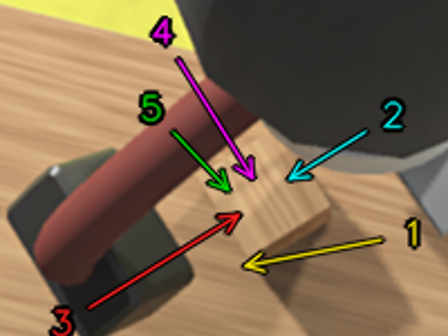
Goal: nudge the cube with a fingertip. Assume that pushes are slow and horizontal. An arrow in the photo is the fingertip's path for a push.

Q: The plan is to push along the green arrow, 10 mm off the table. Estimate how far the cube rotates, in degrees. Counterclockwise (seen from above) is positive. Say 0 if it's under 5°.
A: 20
